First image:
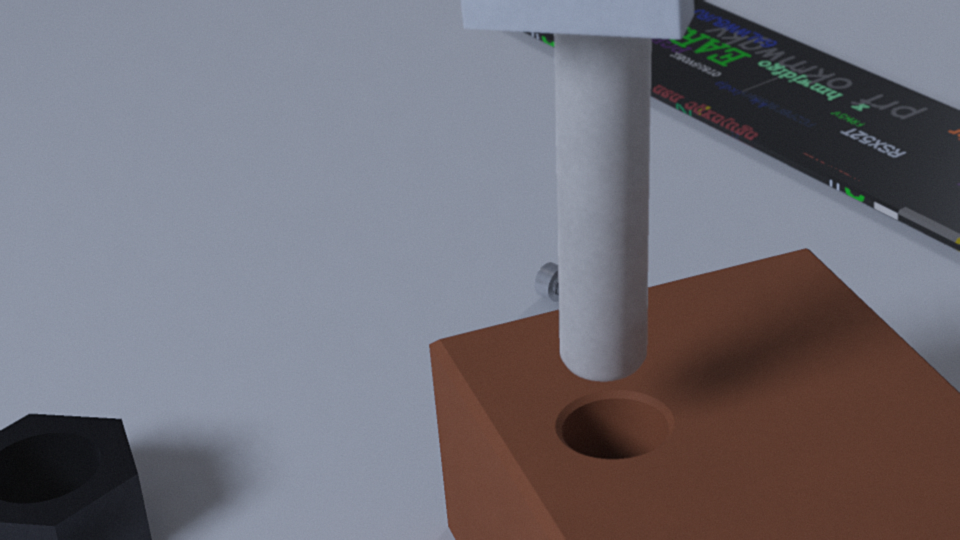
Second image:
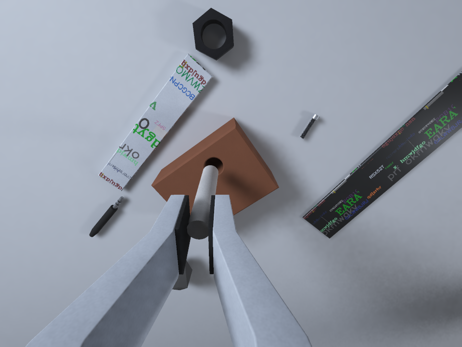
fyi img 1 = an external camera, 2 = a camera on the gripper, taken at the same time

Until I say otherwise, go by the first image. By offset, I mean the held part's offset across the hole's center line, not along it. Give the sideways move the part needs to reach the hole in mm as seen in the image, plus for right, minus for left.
+1 mm

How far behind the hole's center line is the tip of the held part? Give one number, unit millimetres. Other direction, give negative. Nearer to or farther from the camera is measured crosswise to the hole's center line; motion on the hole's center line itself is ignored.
-2

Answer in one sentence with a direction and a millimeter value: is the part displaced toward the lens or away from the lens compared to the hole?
It is displaced 2 mm toward the lens.

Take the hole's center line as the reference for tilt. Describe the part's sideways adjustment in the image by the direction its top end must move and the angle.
Left, 2°

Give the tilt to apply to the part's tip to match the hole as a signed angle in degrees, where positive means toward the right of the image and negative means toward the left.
+2°

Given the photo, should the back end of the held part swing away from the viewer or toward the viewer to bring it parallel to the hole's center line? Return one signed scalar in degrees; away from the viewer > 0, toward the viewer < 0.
3

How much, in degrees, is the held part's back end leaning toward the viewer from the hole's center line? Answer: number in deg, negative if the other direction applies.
3

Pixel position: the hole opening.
[614, 423]

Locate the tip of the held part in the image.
[603, 357]

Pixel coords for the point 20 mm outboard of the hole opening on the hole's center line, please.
[608, 287]

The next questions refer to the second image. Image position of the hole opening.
[213, 166]

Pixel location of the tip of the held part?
[210, 171]

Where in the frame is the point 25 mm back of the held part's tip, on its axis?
[206, 190]

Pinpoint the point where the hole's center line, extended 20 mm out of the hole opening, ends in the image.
[212, 178]

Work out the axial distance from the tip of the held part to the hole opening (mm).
11

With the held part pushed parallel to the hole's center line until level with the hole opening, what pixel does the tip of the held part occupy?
[211, 166]

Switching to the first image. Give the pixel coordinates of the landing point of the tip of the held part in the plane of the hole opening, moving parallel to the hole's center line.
[607, 431]

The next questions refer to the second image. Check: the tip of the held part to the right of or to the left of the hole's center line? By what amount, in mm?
2 mm left
